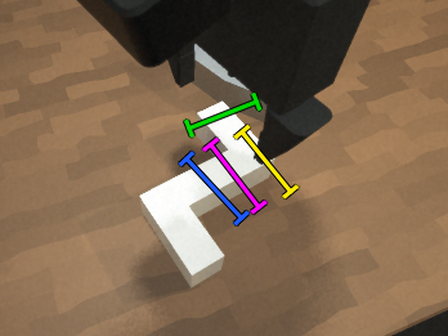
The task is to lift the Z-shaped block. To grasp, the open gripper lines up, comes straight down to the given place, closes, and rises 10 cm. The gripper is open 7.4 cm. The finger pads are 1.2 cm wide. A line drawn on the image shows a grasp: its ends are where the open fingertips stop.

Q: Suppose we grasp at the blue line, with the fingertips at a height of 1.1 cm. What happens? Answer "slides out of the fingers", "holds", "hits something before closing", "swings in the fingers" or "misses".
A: holds
